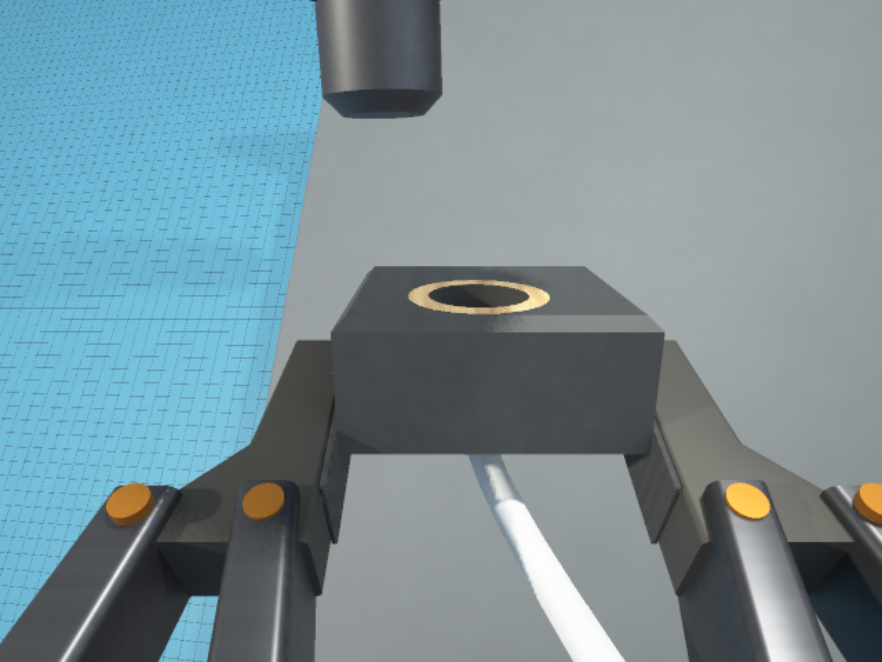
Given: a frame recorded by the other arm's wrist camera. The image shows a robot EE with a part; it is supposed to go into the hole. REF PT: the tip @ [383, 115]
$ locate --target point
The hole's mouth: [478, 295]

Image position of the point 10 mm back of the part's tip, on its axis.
[378, 24]
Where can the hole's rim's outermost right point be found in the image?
[528, 295]
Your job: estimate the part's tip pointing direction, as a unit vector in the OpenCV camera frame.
[0.03, 0.96, 0.28]
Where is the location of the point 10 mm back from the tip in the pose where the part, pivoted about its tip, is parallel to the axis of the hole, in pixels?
[381, 23]
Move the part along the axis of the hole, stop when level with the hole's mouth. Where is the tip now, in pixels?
[389, 307]
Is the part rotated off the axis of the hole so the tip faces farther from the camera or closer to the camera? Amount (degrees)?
Closer, 0.7 deg
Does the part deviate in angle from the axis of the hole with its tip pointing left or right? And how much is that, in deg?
Right, 1.7 deg
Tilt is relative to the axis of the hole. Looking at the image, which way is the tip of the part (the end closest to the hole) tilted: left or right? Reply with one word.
right
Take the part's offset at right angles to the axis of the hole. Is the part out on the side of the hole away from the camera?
No
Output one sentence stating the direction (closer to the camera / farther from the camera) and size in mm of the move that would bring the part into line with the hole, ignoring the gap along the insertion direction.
Move it 7.0 mm farther from the camera.
